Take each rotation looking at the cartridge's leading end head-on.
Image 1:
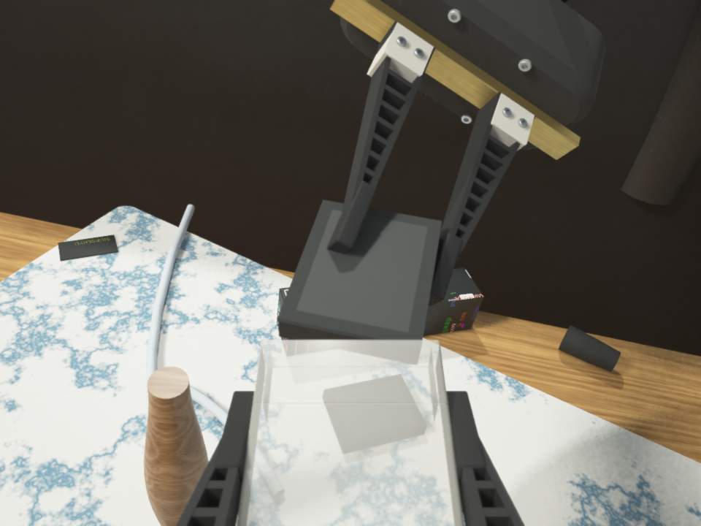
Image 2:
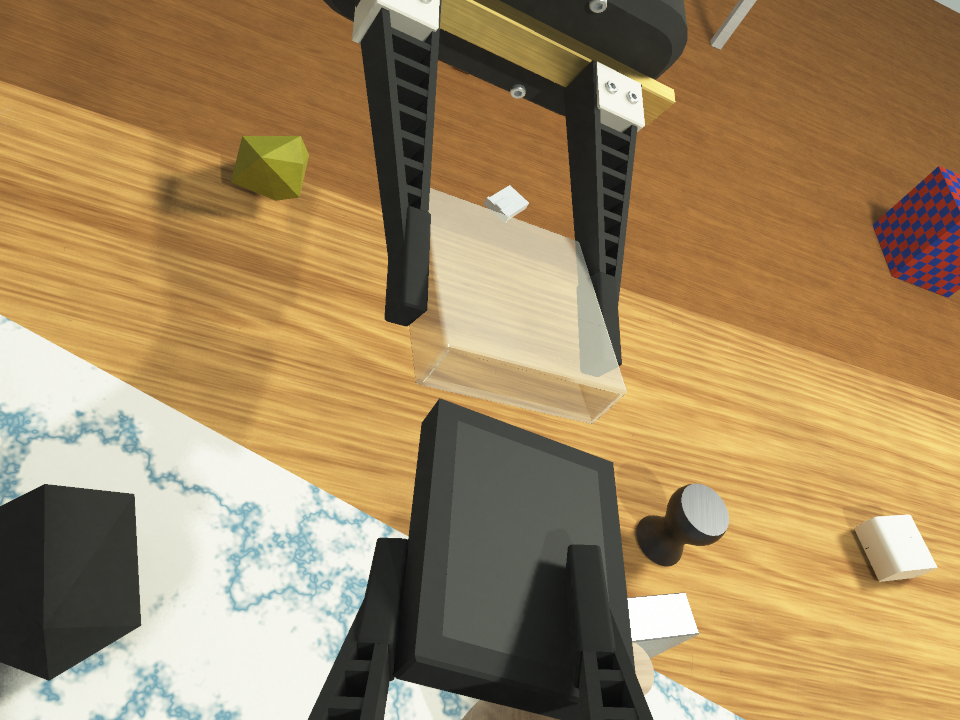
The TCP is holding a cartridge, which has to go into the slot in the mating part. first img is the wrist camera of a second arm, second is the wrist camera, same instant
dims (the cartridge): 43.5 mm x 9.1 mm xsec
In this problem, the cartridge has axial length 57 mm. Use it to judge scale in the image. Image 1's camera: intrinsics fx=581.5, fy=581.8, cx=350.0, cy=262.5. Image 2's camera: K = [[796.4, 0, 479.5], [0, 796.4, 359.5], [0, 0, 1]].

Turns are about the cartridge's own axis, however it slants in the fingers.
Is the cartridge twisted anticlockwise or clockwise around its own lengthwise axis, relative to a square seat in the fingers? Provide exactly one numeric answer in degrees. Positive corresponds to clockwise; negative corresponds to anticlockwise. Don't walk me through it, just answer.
-26.8
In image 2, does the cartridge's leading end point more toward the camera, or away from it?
Away
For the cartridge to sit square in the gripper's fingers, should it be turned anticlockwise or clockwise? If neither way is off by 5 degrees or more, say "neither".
Clockwise
